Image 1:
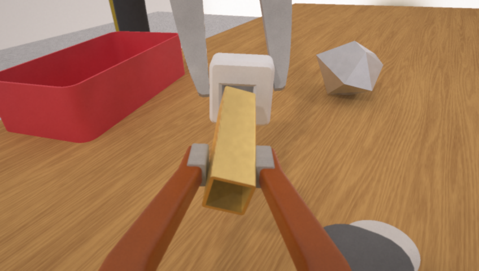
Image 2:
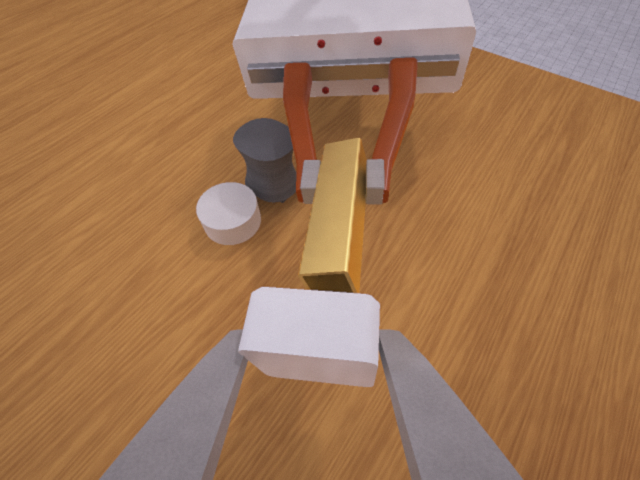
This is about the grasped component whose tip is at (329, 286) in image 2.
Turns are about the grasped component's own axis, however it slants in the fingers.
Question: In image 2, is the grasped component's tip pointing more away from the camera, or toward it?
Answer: toward
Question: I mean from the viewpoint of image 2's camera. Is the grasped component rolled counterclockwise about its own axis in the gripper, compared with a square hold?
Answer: yes
